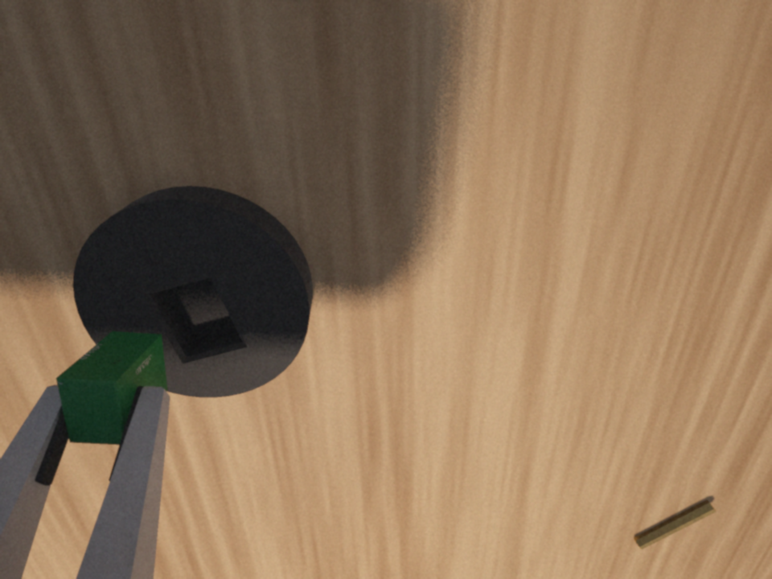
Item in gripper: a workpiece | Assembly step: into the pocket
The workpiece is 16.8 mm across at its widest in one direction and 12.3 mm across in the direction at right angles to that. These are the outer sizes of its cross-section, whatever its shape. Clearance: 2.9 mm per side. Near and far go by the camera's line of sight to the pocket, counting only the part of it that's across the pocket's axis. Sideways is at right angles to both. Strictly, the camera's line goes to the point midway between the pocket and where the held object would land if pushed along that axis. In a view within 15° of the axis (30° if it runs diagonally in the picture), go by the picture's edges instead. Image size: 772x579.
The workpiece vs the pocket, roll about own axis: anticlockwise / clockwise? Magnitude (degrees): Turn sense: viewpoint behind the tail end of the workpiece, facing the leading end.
clockwise, 19°
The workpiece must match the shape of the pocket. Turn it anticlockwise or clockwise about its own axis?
anticlockwise
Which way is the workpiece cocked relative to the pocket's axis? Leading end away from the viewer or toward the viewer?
away
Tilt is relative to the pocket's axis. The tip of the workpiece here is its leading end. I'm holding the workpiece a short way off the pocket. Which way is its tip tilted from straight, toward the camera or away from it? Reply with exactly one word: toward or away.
away
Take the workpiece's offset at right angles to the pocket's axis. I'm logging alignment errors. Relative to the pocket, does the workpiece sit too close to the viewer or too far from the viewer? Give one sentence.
It sits too far from the viewer.
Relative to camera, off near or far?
Far
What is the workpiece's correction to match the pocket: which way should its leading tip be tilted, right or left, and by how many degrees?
Left, 6 degrees
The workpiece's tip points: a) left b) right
b
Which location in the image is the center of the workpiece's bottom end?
[141, 360]
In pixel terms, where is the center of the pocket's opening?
[196, 321]
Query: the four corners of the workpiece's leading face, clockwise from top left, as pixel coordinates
[112, 330], [162, 333], [168, 389], [121, 386]
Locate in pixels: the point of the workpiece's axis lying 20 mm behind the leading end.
[97, 407]
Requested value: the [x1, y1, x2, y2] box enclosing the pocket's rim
[148, 279, 241, 359]
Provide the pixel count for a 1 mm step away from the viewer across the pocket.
2.9
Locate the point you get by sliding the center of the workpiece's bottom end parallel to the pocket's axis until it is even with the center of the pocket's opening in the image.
[161, 330]
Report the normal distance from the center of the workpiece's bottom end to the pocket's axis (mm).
11 mm
